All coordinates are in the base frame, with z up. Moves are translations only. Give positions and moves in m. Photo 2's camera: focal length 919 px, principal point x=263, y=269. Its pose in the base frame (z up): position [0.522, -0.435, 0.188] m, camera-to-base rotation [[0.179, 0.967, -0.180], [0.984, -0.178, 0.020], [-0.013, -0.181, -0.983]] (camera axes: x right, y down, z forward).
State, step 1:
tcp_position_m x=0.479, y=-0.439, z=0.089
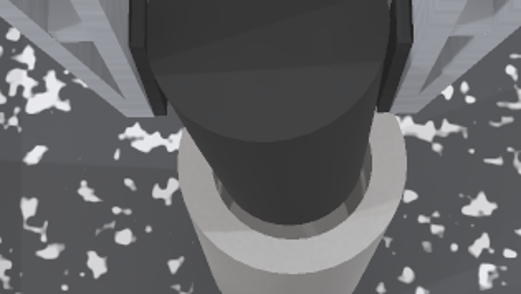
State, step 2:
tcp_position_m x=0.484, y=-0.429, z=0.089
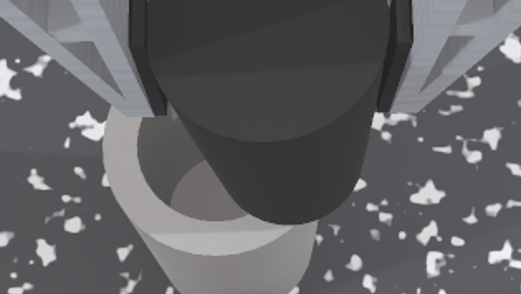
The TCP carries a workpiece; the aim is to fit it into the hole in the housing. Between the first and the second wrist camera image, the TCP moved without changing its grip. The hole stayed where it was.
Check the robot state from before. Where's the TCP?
x=0.484, y=-0.429, z=0.089

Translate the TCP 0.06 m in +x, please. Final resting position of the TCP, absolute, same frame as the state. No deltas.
x=0.544, y=-0.429, z=0.089
